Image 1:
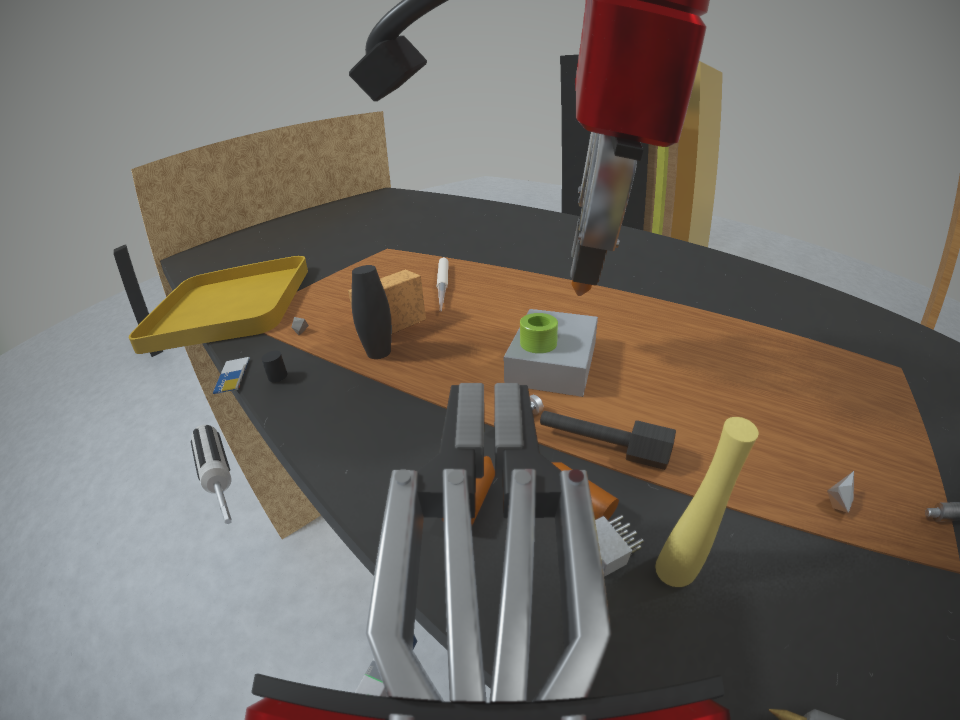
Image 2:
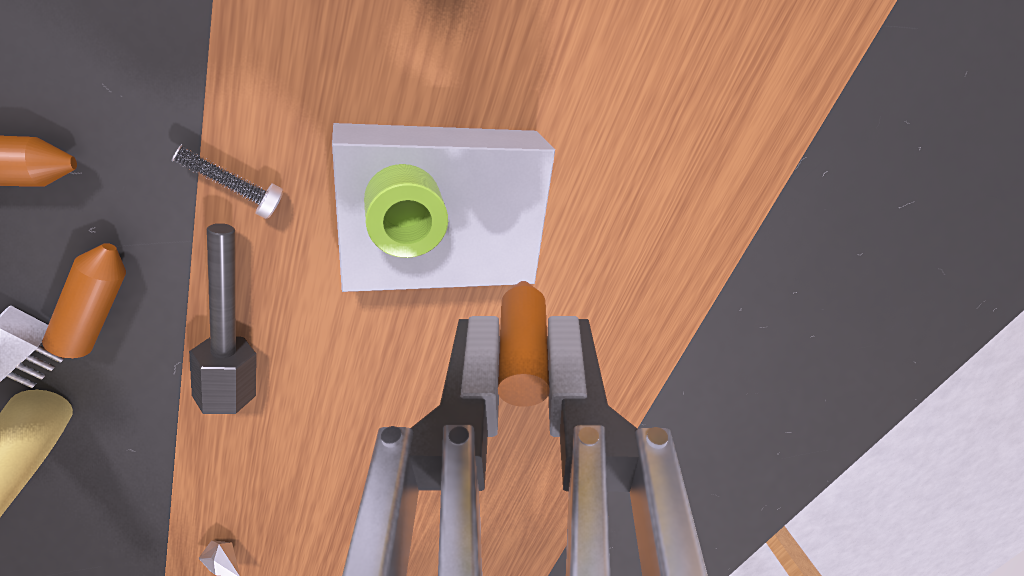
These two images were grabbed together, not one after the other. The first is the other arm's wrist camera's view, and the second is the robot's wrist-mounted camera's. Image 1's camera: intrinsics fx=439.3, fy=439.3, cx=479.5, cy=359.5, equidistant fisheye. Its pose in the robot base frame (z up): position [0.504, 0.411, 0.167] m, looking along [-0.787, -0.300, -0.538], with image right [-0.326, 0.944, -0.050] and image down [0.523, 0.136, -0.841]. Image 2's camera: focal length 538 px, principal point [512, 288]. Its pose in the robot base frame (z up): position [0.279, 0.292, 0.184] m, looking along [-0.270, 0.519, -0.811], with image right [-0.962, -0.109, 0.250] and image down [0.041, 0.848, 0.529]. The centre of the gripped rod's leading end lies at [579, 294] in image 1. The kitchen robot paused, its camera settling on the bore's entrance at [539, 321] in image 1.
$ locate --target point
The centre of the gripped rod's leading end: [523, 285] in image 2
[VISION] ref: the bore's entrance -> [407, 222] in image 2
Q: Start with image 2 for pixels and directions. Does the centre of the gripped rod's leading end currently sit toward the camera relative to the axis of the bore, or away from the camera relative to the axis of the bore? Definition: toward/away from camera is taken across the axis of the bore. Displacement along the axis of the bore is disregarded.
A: Away
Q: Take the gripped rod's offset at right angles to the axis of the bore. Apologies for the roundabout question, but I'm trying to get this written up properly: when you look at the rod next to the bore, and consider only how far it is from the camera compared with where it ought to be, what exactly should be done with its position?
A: Move it closer to the camera
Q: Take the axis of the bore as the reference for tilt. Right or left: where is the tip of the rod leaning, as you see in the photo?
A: right
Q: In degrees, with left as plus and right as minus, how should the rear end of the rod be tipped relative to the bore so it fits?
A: -17.0°
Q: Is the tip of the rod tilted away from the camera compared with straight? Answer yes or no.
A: no
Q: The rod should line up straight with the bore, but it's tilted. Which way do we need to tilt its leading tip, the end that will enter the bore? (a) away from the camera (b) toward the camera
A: a
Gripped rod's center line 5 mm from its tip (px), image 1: [580, 288]
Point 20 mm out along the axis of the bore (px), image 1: [539, 291]
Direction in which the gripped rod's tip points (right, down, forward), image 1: [-0.04, 0.65, 0.76]
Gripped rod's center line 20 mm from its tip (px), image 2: [523, 329]
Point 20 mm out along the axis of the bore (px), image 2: [415, 255]
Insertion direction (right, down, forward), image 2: [-0.25, -0.53, 0.81]
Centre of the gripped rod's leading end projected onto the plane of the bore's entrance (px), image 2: [519, 277]
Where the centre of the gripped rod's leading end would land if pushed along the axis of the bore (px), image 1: [578, 300]
